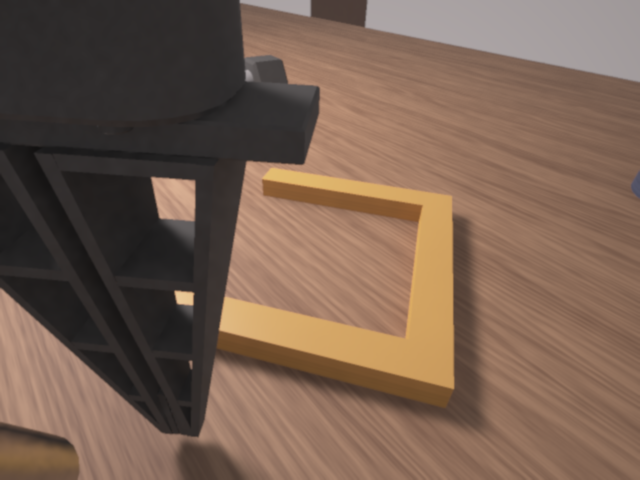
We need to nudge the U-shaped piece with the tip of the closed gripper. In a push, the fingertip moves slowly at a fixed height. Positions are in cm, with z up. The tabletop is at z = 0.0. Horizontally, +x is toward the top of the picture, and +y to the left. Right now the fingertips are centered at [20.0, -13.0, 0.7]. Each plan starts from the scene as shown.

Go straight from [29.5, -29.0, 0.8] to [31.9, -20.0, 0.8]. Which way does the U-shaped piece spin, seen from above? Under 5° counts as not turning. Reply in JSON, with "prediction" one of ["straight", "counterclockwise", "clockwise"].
{"prediction": "counterclockwise"}

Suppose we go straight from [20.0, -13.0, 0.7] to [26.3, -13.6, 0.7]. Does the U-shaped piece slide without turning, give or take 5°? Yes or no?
No

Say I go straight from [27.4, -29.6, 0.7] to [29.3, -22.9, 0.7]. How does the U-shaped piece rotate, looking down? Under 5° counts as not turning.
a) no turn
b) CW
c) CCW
a

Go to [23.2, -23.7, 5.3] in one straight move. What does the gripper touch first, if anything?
Nothing

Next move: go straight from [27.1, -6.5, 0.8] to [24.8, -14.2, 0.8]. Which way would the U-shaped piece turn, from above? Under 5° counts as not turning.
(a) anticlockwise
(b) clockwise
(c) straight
a

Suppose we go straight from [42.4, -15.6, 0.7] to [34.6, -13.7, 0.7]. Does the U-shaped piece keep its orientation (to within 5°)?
No

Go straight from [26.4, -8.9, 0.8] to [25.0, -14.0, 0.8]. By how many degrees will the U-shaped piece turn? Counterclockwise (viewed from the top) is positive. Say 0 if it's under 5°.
14

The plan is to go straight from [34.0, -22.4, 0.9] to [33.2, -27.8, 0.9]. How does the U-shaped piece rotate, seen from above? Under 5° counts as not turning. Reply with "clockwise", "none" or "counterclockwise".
clockwise

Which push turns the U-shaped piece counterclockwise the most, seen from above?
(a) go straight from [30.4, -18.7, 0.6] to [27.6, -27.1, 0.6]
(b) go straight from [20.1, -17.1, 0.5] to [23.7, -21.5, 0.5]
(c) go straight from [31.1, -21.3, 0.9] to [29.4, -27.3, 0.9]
(b)

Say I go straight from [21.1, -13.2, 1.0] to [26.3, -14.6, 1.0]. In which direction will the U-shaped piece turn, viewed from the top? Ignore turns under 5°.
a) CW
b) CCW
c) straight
a

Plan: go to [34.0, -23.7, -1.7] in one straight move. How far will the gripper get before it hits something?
About 3.6 cm

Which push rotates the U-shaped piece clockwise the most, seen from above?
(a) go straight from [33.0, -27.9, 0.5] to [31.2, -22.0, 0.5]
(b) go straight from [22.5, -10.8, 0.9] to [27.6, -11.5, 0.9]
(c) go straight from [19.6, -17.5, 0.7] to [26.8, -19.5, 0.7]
(b)

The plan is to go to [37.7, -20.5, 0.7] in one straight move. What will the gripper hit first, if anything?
The U-shaped piece
